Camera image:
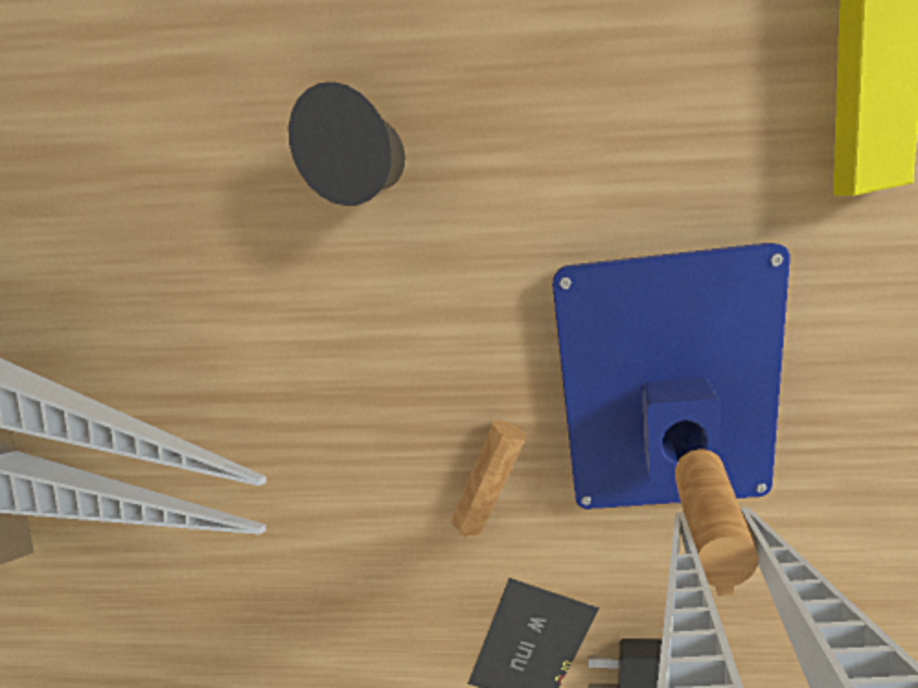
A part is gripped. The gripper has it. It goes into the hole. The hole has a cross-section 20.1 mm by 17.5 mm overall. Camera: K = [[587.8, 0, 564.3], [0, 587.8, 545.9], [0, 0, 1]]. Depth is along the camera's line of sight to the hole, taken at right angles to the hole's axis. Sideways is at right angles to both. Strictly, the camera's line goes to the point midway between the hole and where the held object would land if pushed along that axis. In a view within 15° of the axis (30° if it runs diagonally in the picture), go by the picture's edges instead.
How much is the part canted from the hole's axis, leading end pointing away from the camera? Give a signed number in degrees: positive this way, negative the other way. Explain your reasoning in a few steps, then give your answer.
If it were straight, the part would be seen about 25° from end-on
It's seen about 27° from end-on
Its rear end leans 27 - 25 = 2° away from the camera, so its leading end points towards the camera
So: -2
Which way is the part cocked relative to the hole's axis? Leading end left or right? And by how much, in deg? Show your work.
Leading end at (698, 471)
50 mm back along its center line: (722, 549)
If it were straight, that would be at (724, 543)
The difference has a component of 3.9 px left
At about 3.71 px/mm, that's 3.9 / 3.71 = 1.1 mm
Its rear end leans asin(1.1 / 50) = 1° that way, so its leading end points right
So: right, 1°
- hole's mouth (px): (684, 442)
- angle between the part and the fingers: 4°
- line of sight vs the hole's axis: 22°
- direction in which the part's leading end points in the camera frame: [0.06, -0.54, 0.84]
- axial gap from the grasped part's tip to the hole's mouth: 31.8 mm
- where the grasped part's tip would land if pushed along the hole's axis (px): (687, 440)
